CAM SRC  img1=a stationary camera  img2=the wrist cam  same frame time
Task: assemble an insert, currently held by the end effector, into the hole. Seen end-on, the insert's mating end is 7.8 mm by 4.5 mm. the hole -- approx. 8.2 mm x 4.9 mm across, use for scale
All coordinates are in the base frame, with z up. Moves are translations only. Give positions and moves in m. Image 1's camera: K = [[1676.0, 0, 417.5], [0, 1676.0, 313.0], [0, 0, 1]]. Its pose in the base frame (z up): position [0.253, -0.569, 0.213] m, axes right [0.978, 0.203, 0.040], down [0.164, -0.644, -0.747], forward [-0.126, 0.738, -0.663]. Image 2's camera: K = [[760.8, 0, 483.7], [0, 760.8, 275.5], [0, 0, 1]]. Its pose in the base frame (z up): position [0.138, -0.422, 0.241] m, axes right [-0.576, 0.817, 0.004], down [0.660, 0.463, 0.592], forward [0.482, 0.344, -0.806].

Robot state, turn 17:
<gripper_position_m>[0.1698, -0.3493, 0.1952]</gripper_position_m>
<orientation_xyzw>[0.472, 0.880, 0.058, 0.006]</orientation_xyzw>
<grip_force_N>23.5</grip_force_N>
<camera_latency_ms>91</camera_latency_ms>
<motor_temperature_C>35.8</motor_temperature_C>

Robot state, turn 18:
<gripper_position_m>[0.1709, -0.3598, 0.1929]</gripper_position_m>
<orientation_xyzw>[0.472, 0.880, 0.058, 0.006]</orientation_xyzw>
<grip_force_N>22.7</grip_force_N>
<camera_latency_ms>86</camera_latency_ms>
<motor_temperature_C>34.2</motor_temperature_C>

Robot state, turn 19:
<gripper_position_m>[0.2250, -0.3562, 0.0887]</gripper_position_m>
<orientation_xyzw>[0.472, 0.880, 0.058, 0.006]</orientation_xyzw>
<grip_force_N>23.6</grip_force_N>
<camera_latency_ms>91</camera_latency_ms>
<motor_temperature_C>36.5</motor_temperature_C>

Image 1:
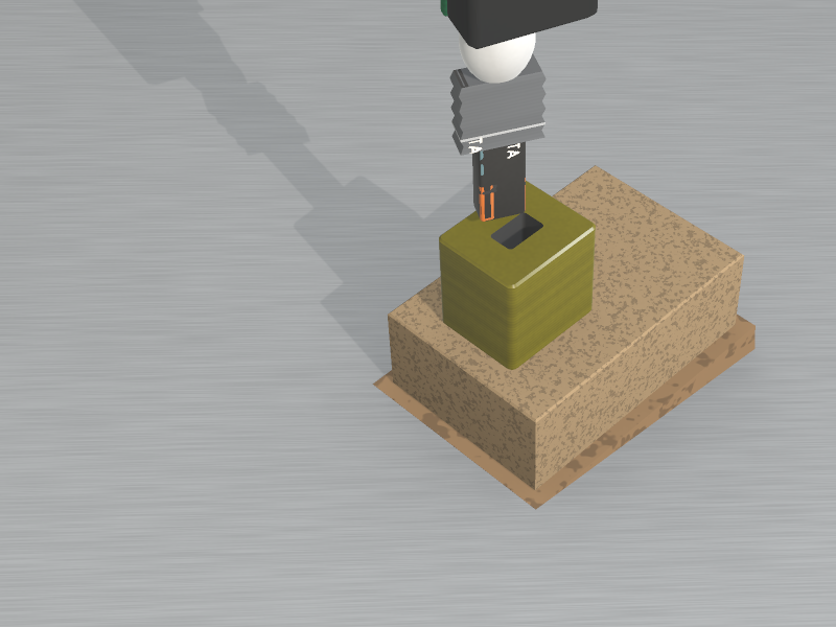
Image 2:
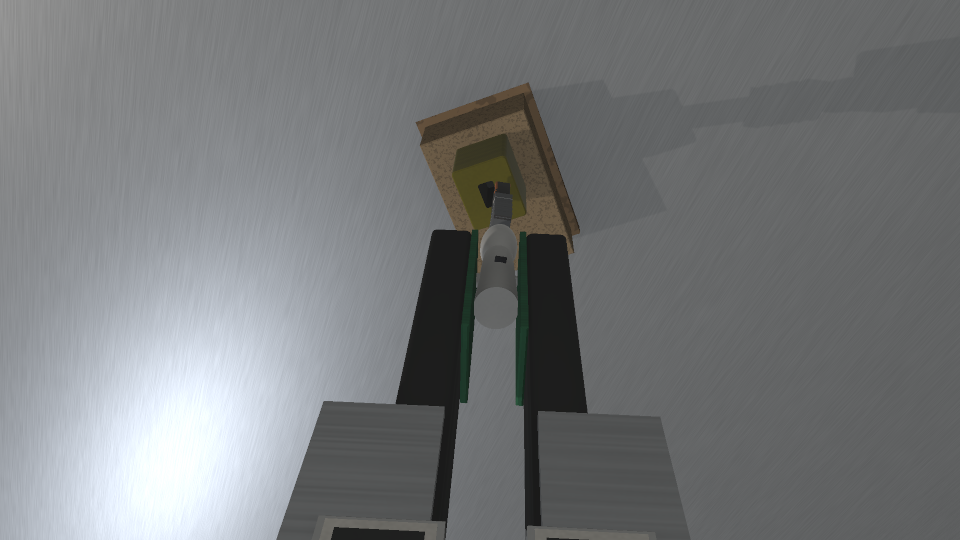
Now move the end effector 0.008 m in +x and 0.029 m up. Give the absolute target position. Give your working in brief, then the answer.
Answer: Now at [0.2250, -0.3562, 0.0887]
Move by [0.0080, 0.0000, 0.0290]
x: 0.2250 + 0.0080 = 0.2330
y: -0.3562 + 0.0000 = -0.3562
z: 0.0887 + 0.0290 = 0.1177
So: [0.2330, -0.3562, 0.1177]

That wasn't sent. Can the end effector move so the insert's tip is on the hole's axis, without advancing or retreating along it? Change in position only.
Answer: [0.0033, -0.0020, 0.0000]
